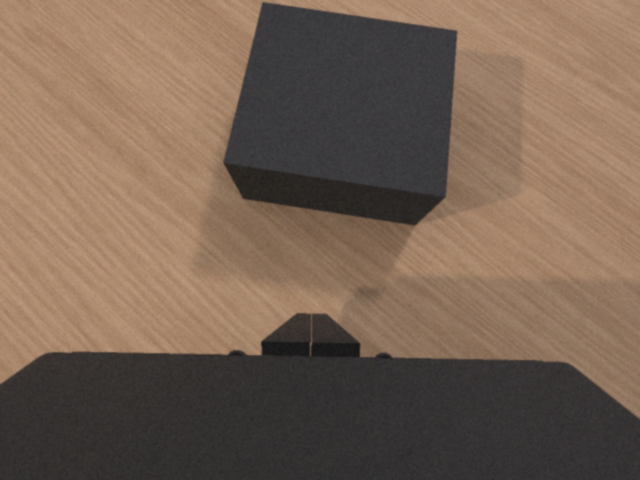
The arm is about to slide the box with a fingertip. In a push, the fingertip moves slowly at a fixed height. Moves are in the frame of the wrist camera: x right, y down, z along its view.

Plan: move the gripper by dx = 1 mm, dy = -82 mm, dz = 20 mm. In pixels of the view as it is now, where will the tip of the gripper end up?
(315, 123)

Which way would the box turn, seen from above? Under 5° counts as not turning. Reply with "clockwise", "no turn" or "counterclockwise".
clockwise
